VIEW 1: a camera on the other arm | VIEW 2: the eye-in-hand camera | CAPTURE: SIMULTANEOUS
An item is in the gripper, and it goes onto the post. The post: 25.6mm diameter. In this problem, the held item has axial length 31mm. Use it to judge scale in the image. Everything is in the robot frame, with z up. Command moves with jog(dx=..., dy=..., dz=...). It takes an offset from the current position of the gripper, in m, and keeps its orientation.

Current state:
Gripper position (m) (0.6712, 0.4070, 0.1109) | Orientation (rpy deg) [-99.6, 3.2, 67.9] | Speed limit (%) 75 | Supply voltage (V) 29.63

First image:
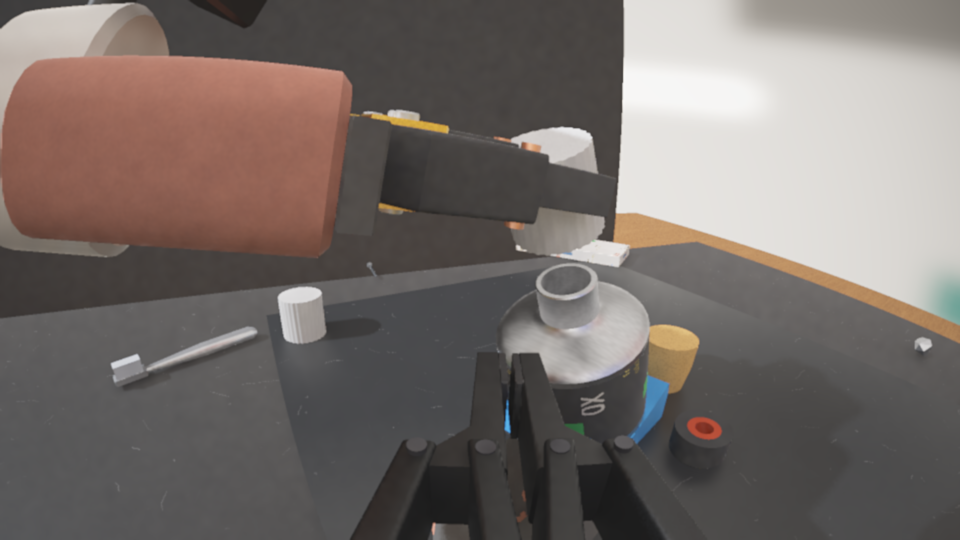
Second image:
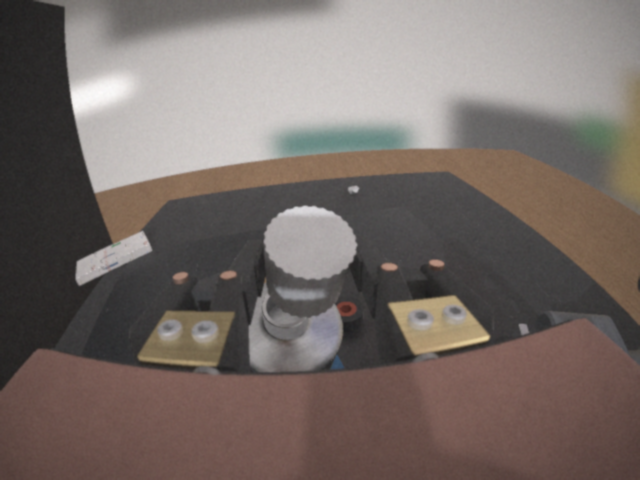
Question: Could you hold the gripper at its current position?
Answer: jog(dx=0.0000, dy=0.0000, dz=0.0000)
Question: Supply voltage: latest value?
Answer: 29.63 V
